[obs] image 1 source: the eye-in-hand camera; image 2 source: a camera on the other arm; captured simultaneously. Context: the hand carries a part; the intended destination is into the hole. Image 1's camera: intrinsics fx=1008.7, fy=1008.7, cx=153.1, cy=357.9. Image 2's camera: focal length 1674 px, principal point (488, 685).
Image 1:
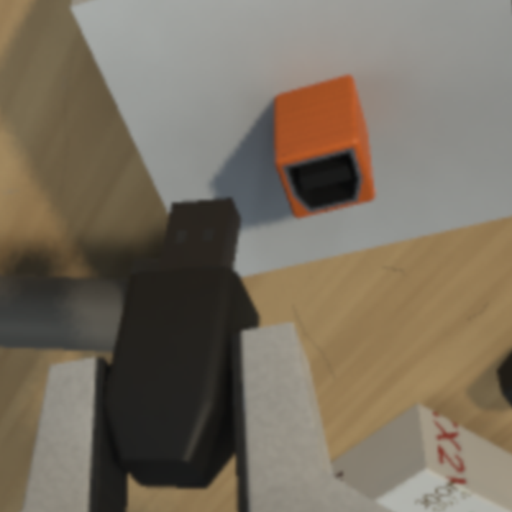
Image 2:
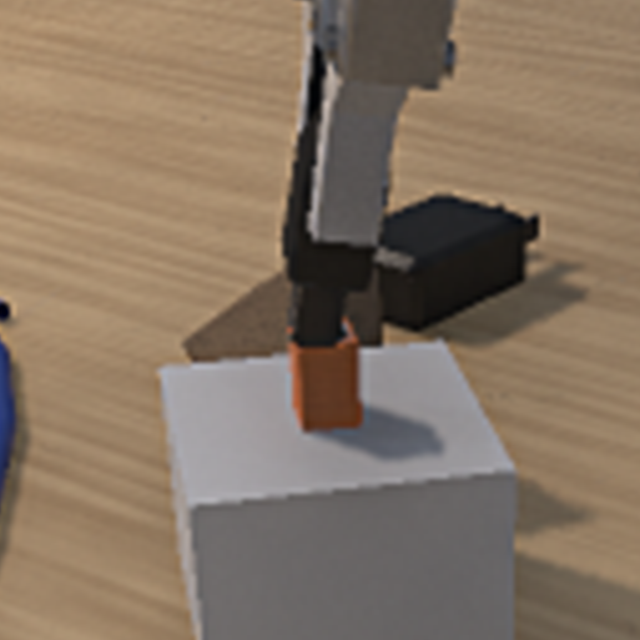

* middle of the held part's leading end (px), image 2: (311, 334)
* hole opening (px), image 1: (325, 182)
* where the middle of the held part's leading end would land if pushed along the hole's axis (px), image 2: (313, 370)
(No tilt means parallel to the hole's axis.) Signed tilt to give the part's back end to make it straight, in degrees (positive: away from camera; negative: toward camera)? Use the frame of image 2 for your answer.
+9°
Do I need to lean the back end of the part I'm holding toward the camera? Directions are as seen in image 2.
No.
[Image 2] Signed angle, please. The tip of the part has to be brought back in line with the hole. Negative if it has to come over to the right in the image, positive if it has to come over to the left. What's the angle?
-12°
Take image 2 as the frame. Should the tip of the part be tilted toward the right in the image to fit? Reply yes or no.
yes
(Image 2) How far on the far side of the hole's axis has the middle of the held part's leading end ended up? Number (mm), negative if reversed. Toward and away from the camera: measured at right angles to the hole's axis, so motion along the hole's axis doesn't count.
-14.7
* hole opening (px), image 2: (323, 333)
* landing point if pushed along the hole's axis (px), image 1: (211, 186)
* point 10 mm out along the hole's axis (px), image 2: (320, 275)
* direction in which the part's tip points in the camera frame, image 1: [0.17, -0.87, 0.46]
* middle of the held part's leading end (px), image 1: (210, 216)
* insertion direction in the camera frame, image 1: [0.07, -0.74, 0.67]
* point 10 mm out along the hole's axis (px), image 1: (329, 233)
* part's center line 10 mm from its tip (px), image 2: (322, 278)
